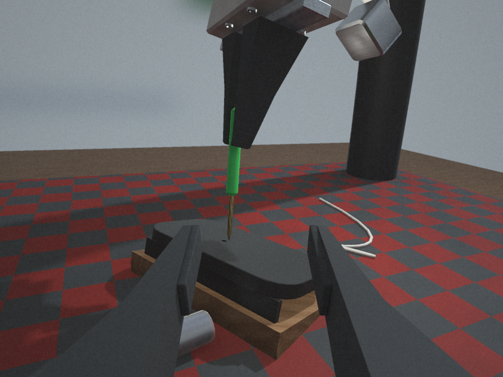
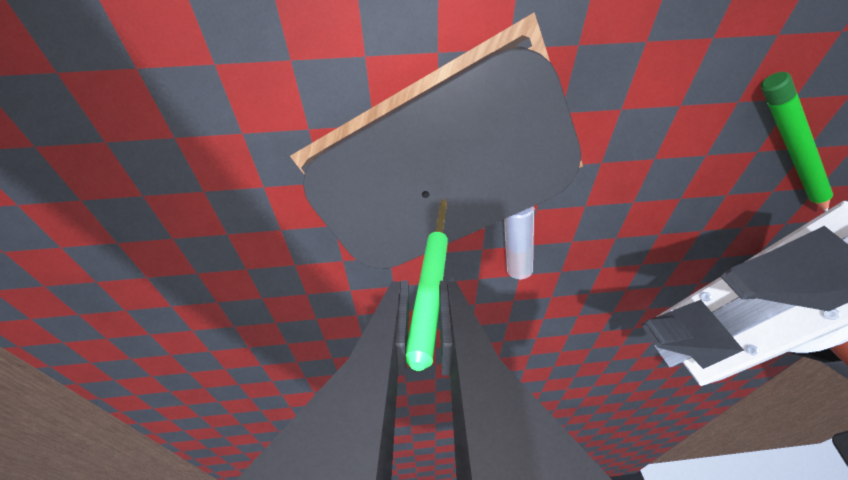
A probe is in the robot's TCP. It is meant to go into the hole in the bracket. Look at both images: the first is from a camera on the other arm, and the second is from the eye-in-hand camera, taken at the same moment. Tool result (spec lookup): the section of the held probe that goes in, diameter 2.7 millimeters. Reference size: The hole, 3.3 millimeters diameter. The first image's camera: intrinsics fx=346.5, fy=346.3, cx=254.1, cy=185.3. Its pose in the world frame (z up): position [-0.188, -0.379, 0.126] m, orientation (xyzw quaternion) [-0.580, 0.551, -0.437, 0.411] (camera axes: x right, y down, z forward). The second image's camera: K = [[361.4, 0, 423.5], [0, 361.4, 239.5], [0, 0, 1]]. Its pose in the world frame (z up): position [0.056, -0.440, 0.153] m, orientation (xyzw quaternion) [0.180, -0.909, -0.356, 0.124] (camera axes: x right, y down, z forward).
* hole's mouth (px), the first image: (224, 240)
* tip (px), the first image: (228, 240)
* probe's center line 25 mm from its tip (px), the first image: (231, 198)
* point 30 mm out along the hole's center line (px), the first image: (232, 193)
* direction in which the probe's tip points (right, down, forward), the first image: [-0.06, 1.00, 0.03]
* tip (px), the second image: (444, 198)
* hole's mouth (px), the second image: (425, 194)
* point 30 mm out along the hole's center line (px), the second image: (425, 233)
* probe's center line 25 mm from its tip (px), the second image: (438, 234)
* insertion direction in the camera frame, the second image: [0.00, -0.55, 0.83]
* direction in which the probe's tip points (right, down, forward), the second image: [0.13, -0.60, 0.79]
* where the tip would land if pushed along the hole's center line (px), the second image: (444, 195)
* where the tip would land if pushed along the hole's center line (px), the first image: (228, 245)
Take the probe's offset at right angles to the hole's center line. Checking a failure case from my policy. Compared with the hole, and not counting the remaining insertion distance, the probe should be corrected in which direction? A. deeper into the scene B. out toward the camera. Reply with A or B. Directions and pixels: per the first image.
A
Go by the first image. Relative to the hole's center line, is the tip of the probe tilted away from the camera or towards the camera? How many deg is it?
5° towards
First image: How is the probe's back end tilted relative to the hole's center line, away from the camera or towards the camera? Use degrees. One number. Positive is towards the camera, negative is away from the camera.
-5
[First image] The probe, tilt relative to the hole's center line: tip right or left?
right
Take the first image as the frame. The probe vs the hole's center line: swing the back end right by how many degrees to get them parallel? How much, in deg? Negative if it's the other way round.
6
